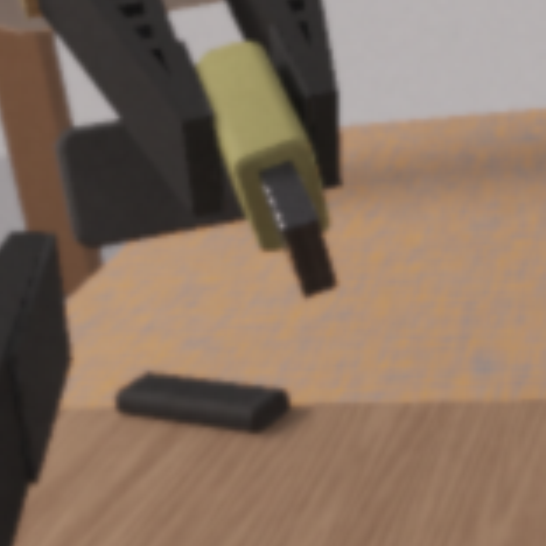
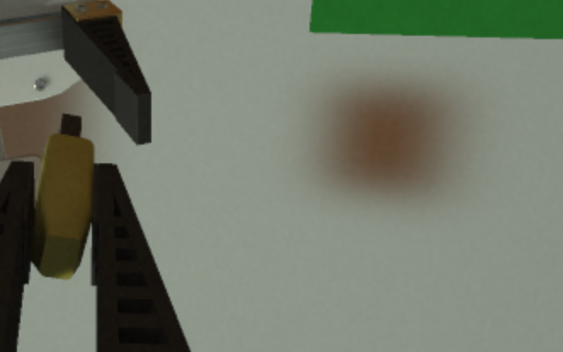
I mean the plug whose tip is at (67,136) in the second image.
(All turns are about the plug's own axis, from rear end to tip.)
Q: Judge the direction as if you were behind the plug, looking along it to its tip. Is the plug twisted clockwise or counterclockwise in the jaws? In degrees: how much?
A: 10° clockwise
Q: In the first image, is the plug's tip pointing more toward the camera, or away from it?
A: Toward
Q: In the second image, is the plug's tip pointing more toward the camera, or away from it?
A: Away
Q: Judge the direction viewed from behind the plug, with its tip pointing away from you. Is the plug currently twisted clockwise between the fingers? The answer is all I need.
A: Yes
